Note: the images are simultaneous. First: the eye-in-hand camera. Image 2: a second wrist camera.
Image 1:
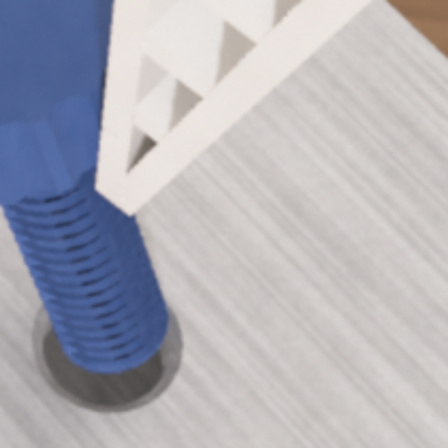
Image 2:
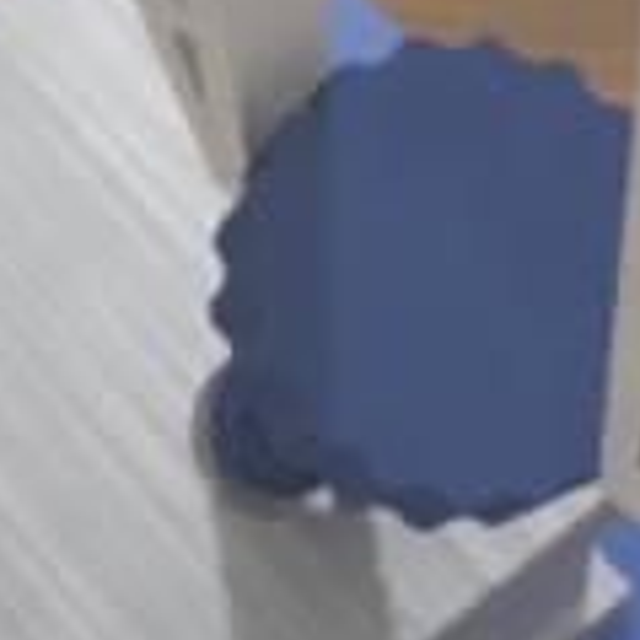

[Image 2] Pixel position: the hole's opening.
(291, 427)
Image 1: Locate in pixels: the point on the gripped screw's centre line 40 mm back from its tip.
(16, 78)
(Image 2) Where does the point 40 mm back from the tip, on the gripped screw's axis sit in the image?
(432, 305)
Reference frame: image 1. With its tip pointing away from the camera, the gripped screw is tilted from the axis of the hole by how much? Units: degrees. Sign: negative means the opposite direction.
-6
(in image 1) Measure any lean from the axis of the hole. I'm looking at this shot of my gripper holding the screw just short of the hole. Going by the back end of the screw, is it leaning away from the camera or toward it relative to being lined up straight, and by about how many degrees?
Away from the camera, 6°
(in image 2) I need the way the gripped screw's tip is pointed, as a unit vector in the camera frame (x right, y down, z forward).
[-0.28, 0.14, 0.95]
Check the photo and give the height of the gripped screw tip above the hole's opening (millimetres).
2.2 mm
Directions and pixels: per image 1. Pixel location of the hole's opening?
(107, 341)
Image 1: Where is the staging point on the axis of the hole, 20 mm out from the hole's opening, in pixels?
(130, 262)
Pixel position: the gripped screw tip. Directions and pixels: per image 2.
(282, 425)
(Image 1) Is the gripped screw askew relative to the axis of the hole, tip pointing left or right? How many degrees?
right, 21°
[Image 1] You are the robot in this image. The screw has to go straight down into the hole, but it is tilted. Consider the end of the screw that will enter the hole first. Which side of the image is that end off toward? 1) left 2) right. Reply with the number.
2
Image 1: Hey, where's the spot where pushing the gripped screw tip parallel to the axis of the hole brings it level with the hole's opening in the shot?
(112, 335)
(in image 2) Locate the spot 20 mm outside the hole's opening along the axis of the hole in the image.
(270, 316)
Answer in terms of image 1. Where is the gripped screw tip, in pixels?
(114, 327)
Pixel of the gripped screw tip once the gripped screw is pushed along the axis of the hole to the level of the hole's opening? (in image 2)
(284, 436)
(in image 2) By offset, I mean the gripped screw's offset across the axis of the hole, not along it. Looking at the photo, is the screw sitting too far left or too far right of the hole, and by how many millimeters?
Too far left, 0.7 mm
